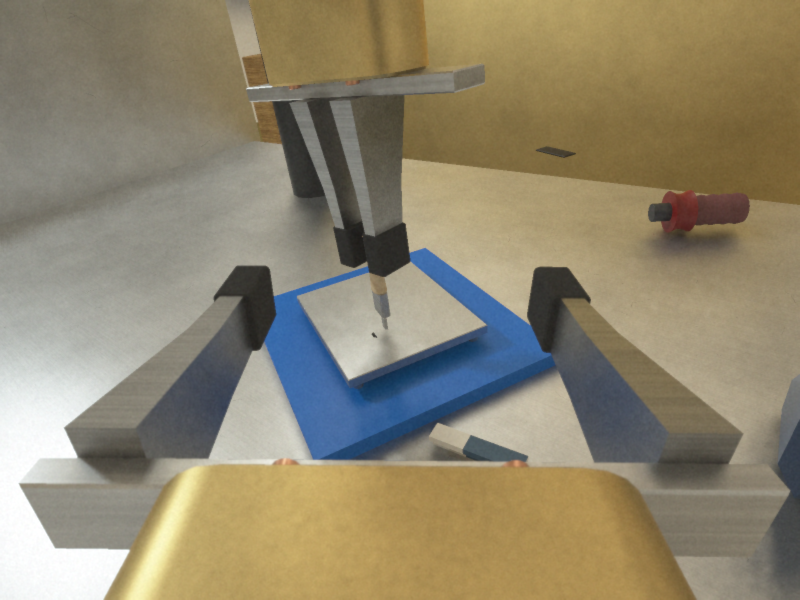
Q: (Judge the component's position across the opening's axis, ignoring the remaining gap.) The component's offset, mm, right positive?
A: 6 mm

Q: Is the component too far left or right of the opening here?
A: right

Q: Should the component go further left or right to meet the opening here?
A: left

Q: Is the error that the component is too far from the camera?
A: Yes

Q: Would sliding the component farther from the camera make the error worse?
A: Yes

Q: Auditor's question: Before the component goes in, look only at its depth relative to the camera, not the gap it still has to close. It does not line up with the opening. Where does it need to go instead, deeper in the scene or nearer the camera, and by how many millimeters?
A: Nearer the camera, 3 mm
